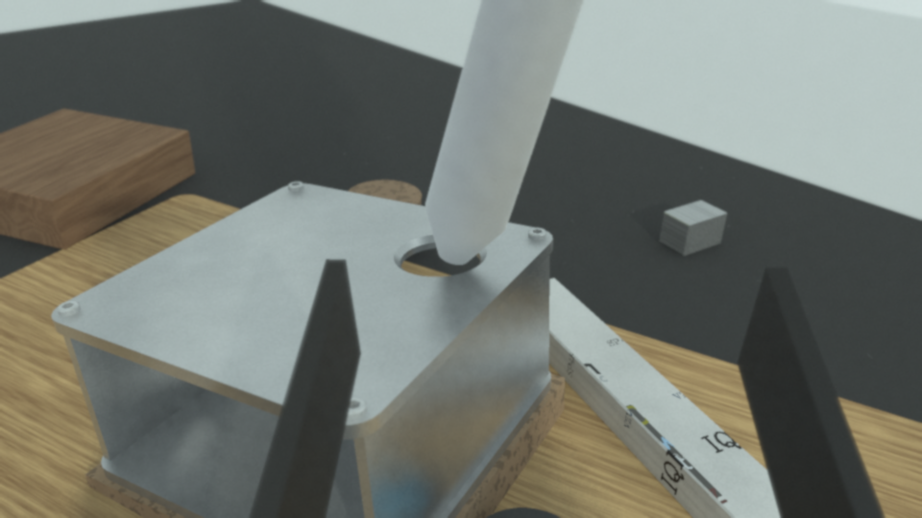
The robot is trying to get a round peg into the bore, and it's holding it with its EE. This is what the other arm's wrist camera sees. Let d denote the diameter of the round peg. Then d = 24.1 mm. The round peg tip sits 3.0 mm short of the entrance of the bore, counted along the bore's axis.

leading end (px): (453,256)
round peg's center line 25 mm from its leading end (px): (476,182)
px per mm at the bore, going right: 3.3
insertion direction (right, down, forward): [0.04, 0.89, 0.46]
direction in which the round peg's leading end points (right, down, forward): [-0.26, 0.82, 0.51]
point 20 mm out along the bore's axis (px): (436,193)
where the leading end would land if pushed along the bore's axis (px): (453,264)
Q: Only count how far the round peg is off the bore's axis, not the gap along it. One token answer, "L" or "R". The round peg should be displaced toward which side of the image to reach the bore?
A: L
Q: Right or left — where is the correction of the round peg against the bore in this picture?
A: Left
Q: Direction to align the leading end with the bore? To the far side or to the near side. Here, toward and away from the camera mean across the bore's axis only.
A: far side
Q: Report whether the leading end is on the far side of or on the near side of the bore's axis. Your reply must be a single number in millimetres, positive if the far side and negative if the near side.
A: -7
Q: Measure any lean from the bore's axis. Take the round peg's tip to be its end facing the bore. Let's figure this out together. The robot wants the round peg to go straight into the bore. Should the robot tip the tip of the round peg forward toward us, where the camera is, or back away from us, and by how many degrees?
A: Forward toward us, 4.8 degrees.
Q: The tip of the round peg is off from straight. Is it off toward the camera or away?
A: away
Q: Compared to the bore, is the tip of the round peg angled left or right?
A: Left.
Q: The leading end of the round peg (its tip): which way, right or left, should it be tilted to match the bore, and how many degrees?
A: Right, 17.4°
